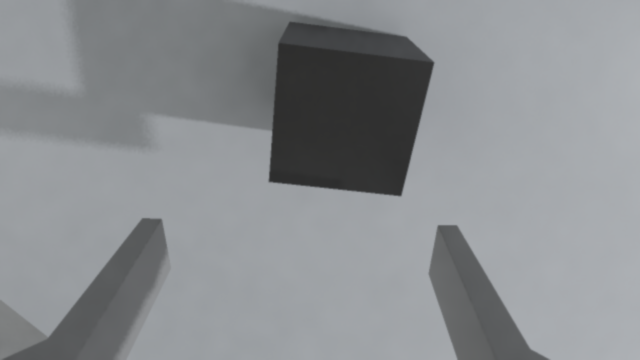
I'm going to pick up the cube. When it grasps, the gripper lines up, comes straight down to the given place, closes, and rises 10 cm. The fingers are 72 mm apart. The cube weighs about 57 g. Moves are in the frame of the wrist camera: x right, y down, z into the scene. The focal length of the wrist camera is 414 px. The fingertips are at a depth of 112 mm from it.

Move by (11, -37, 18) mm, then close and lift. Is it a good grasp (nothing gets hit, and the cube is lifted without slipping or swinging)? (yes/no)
yes
